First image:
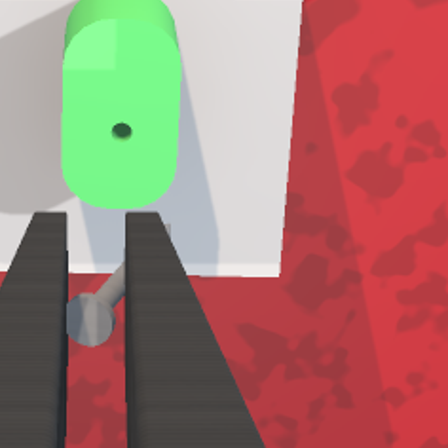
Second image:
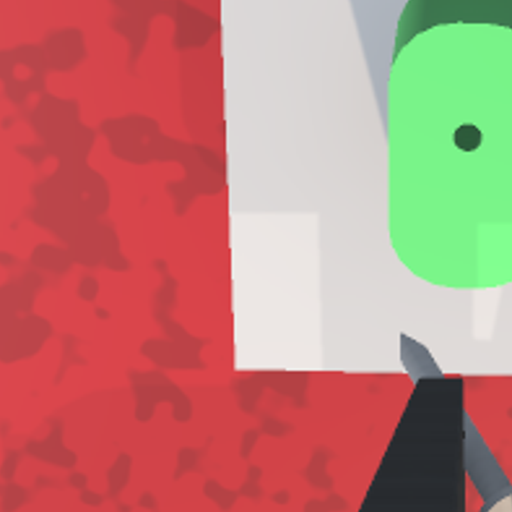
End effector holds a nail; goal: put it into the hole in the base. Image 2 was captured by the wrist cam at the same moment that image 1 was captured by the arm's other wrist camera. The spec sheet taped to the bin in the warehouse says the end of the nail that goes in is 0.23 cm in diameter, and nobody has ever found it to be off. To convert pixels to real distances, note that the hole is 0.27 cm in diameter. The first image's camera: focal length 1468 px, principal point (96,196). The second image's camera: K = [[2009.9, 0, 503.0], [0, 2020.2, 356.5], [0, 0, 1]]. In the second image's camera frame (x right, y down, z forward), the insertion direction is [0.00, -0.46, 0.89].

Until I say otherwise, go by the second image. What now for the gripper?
Tilt the nail's rear end 19.6 deg left and 2.1 deg to the near side, pivoting on its leading end. Shift the nail 4 mm right and 3 mm to the near side. Then push it straight in.
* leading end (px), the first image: (169,224)
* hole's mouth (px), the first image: (121,132)
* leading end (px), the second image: (401,335)
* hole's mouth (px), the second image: (467,137)
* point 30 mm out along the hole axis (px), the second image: (461,273)
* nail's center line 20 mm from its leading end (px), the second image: (484,470)
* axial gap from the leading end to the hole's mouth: 35 mm
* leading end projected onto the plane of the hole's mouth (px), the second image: (418,166)
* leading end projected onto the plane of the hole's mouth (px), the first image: (157,112)
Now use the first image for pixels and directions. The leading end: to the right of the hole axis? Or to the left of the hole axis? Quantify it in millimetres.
right, 5 mm
